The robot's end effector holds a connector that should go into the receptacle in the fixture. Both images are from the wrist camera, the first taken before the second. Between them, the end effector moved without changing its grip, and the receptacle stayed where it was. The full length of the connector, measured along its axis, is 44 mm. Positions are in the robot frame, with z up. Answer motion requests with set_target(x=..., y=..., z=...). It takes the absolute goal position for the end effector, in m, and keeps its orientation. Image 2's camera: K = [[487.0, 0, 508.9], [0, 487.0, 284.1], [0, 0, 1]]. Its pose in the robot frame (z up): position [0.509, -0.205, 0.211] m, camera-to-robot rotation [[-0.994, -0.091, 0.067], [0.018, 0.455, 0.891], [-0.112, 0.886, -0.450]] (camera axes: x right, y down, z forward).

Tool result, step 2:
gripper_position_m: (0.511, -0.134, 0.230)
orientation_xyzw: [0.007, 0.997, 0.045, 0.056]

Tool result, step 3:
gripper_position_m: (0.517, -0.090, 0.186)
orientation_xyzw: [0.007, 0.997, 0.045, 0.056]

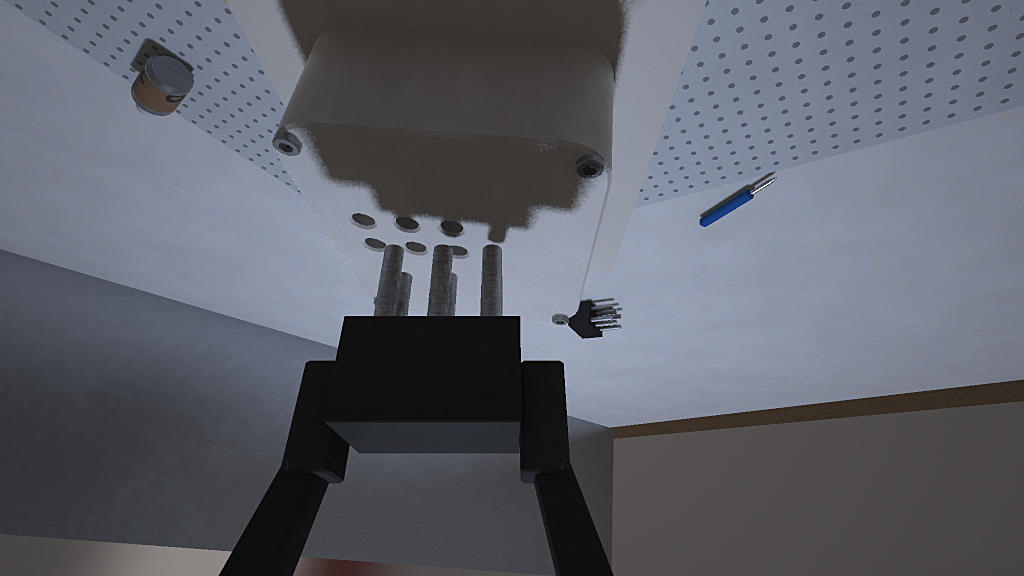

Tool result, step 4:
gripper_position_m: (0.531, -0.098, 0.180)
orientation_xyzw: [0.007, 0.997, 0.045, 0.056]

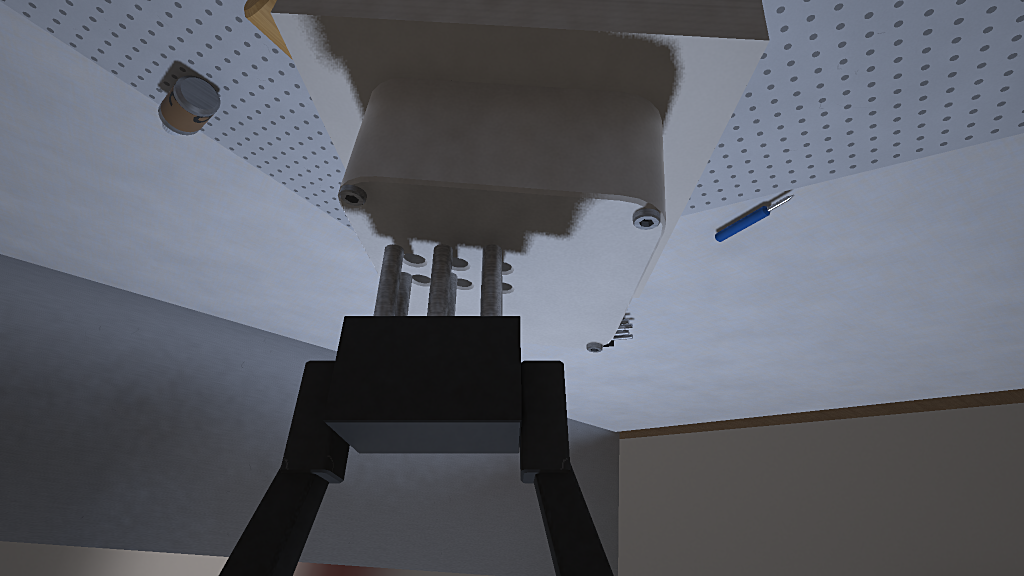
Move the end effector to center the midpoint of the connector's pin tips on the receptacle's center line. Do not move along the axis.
set_target(x=0.530, y=-0.084, z=0.180)
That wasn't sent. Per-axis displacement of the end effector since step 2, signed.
(0.020, 0.036, -0.050)
